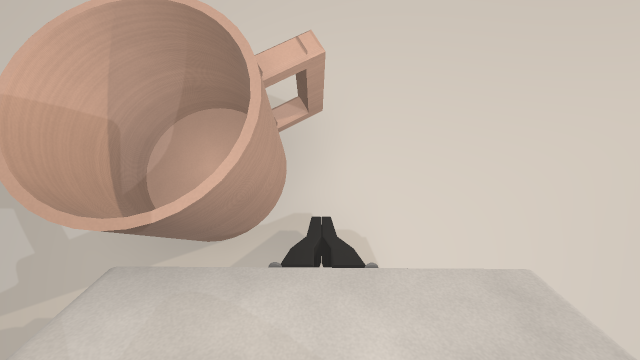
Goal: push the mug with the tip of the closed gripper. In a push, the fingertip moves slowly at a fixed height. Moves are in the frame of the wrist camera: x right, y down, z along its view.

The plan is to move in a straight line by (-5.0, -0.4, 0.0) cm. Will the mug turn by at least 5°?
Yes
